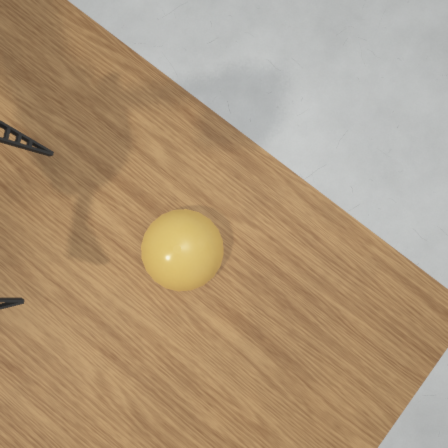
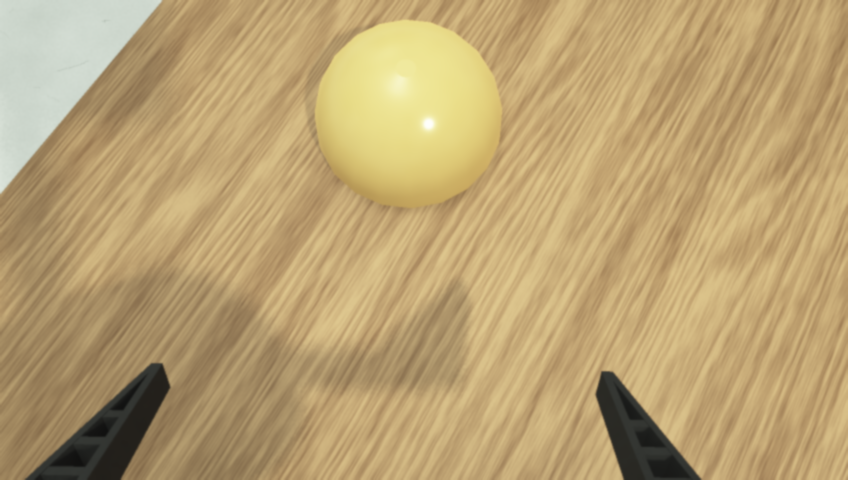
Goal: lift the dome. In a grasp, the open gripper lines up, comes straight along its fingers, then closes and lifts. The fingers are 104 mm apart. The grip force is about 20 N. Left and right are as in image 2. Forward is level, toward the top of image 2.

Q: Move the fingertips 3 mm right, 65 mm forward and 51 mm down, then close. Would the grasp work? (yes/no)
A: no
